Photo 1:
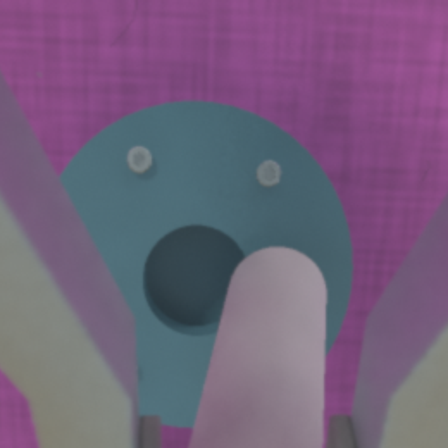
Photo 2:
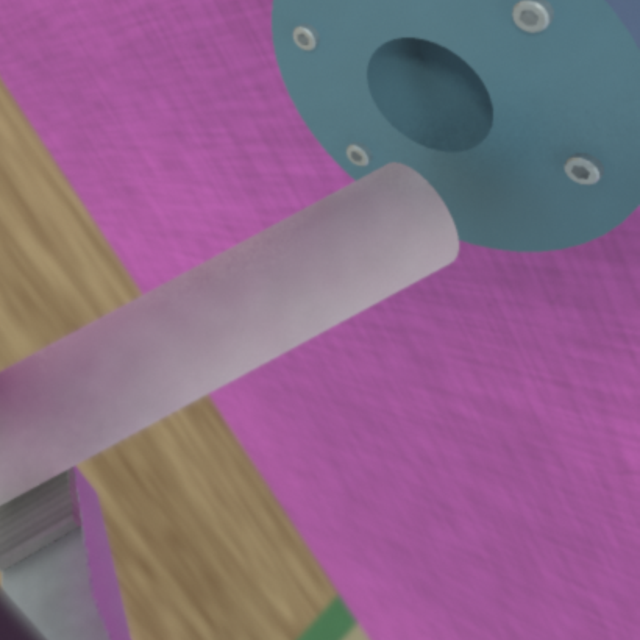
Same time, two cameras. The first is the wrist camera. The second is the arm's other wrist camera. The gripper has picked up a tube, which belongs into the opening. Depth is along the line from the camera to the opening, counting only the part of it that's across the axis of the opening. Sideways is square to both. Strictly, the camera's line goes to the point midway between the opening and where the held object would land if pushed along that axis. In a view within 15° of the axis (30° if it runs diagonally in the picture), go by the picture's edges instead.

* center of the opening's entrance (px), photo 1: (196, 281)
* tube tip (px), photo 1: (277, 294)
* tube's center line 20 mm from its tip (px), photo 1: (270, 341)
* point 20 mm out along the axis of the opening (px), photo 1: (198, 293)
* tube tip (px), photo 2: (417, 213)
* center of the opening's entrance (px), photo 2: (426, 96)
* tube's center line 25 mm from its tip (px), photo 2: (275, 289)
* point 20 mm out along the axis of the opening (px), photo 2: (339, 176)
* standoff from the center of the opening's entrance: 10.1 mm
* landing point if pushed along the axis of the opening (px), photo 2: (458, 173)
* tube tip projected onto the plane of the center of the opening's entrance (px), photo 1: (272, 288)
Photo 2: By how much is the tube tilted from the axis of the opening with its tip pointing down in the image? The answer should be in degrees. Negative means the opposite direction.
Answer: 14.7
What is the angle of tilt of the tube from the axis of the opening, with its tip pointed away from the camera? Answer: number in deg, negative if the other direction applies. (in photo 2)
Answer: -9.1
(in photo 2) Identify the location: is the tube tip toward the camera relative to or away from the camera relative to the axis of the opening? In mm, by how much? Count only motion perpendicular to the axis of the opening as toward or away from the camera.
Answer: 8.7 mm away
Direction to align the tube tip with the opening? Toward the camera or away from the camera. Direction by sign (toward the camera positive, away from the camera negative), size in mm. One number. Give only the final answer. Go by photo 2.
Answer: 8.7
